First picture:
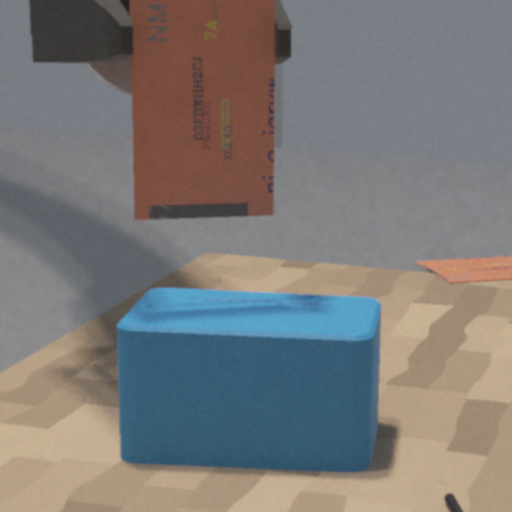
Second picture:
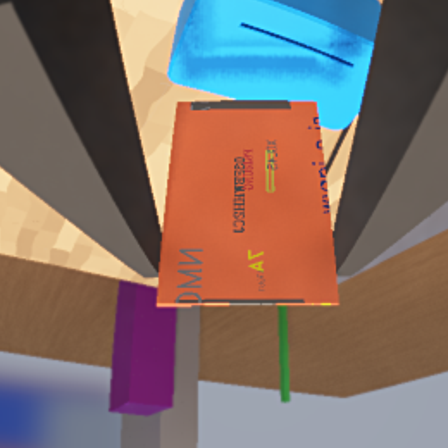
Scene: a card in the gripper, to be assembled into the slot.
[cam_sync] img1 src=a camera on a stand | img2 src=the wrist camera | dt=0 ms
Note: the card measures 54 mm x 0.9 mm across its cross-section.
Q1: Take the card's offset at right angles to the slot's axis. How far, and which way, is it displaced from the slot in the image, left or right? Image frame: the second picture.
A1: 23.1 mm left
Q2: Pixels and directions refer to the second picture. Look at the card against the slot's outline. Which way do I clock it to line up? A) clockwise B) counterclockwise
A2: A
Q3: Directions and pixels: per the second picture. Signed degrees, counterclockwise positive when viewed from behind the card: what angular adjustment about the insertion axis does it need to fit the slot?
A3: -23
